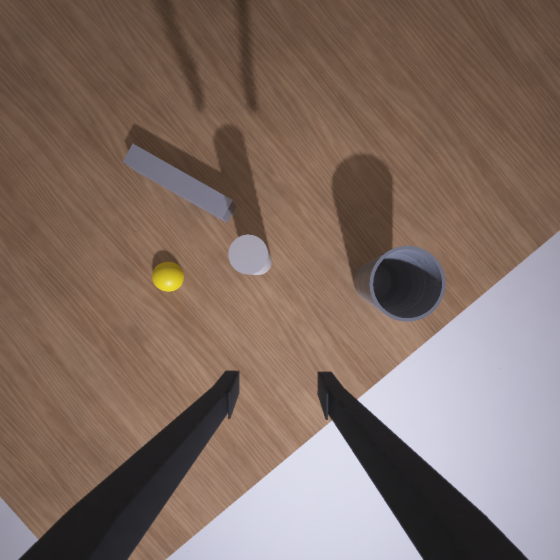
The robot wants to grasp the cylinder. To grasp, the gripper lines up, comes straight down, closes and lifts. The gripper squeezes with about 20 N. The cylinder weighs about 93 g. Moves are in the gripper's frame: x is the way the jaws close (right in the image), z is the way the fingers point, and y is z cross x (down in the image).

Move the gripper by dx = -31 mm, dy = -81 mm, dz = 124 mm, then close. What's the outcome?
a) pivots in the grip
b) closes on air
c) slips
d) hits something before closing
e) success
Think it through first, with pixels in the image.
Open fingertips: (232, 260) and (273, 261)
Their height above the table: 47 mm
Way in: clear.
The fingers overlap it by 51 mm from their tips.
Width at the pads: 36 mm
Once gripped, the pads press on it head-on.
Weight: about 93 g
Center of mass: (254, 258), 2 mm horizontally from the middle of where it's gripped
The pads can hold that.
Answer: e

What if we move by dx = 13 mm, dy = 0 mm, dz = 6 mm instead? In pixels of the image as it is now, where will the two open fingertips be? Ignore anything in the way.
(261, 377) and (335, 378)

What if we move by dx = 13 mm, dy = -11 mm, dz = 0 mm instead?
(261, 364) and (339, 364)

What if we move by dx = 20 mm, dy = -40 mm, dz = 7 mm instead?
(273, 314) and (348, 314)

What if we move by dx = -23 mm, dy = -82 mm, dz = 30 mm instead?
(217, 251) and (281, 252)
